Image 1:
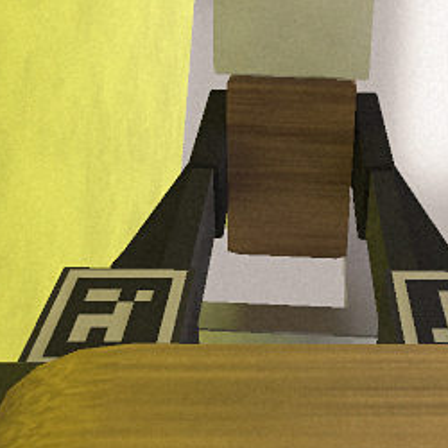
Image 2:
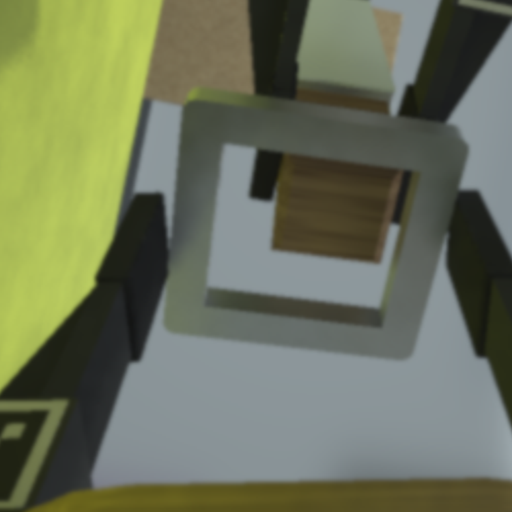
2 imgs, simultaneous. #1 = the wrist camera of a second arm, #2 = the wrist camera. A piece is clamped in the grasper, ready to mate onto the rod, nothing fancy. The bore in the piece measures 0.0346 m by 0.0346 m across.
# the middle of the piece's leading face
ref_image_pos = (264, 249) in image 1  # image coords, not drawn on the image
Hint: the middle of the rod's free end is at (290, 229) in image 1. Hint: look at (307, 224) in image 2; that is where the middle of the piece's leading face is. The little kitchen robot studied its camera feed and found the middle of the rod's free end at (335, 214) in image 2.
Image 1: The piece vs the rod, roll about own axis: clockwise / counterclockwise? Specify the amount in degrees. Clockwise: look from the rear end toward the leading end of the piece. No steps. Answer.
0 degrees
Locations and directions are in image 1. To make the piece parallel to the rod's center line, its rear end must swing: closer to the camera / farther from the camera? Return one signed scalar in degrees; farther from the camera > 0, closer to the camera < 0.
0
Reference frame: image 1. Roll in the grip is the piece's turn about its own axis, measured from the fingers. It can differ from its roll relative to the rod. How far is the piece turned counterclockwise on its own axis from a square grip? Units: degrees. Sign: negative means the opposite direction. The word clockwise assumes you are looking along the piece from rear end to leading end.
-9
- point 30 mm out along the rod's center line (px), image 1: (287, 345)
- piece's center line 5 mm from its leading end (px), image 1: (264, 269)
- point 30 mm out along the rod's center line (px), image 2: (340, 311)
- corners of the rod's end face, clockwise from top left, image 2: (294, 165), (392, 179), (373, 260), (281, 248)
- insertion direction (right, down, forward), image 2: [-0.02, -0.42, 0.91]
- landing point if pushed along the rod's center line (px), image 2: (308, 210)
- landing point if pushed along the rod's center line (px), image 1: (264, 228)
